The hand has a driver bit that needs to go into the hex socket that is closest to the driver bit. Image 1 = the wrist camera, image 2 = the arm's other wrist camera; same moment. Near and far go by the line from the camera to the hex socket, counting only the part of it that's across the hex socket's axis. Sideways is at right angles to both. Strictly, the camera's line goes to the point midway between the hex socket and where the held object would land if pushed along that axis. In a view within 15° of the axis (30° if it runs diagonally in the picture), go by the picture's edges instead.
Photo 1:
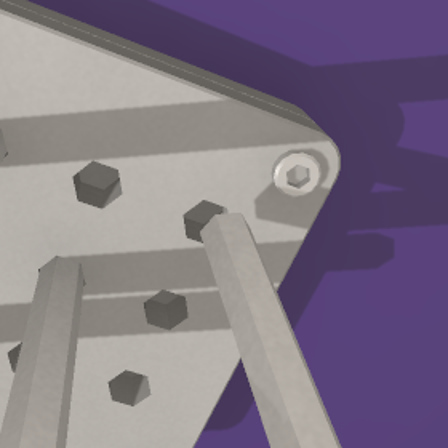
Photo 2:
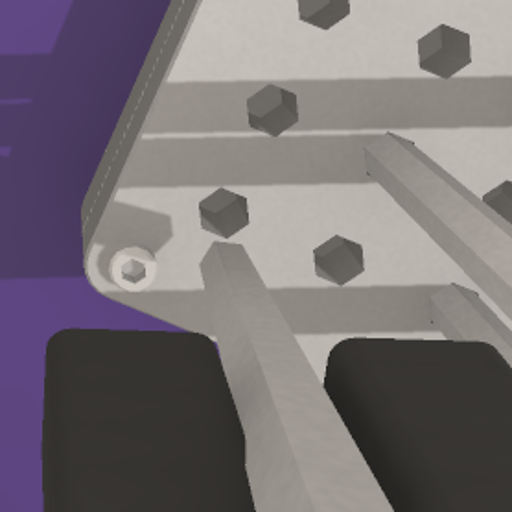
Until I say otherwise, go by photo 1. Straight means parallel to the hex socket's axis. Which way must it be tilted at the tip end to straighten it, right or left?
right
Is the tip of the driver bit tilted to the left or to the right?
The tip is tilted to the left.
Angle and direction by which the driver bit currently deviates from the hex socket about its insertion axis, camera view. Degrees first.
20° counterclockwise
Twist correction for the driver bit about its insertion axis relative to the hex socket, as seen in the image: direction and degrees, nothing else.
clockwise 20°
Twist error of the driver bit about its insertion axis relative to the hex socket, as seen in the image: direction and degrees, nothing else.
counterclockwise 20°
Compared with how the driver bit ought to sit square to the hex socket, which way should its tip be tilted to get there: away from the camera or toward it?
Away from the camera
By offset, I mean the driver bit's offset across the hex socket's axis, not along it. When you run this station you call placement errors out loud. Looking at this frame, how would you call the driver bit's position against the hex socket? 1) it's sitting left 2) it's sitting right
2
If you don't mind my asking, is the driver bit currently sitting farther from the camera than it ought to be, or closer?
closer
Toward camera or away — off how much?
2.2 mm toward the camera.
